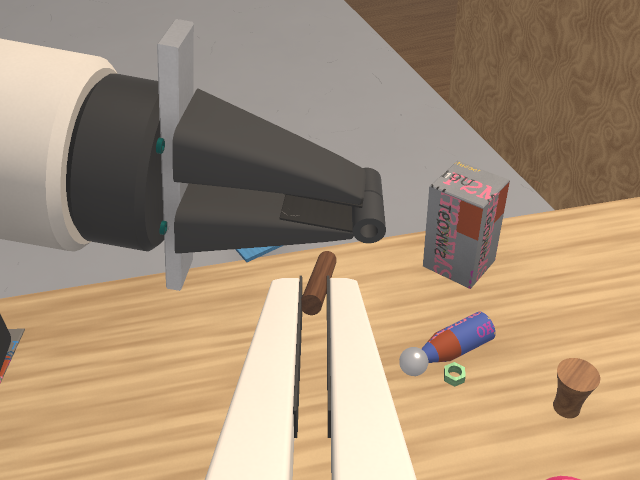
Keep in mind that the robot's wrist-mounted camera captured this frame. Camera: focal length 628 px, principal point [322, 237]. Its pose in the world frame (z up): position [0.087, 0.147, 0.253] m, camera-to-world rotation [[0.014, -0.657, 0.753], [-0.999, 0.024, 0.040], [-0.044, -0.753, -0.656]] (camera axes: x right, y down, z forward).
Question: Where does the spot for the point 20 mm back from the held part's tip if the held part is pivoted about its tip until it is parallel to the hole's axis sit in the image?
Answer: [326, 313]
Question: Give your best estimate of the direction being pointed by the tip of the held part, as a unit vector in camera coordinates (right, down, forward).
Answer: [0.13, -0.32, 0.94]
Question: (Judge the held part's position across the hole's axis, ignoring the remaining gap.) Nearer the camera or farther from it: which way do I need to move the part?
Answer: Farther from it.
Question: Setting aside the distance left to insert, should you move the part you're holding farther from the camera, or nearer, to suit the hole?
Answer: Farther
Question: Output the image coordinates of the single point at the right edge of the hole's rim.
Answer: [378, 230]
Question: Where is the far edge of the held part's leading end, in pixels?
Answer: [327, 268]
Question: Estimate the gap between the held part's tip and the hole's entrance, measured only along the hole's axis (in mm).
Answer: 25.6 mm
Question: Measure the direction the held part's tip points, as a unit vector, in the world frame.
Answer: [0.92, -0.10, -0.38]
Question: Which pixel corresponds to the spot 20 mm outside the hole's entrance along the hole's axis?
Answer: [372, 274]
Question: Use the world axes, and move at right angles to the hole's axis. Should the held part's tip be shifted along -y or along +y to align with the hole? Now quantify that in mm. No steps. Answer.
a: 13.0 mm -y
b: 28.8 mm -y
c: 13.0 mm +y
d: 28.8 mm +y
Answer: a
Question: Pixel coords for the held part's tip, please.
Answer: [327, 259]
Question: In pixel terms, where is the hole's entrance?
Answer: [369, 231]
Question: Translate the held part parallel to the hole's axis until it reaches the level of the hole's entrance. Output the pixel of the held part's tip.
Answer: [328, 203]
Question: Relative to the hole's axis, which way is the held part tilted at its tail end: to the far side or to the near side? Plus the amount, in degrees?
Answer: Near side, 23.3 degrees
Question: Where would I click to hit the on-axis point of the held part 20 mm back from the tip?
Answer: [317, 287]
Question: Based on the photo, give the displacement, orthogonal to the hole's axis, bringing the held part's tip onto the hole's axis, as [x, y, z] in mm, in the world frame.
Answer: [0.1, -13.0, -12.0]
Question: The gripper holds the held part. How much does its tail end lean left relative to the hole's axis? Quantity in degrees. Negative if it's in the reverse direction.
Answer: 5.9
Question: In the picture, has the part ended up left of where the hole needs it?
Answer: Yes
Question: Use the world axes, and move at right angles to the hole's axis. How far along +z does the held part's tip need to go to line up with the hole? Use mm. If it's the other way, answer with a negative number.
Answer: -12.0
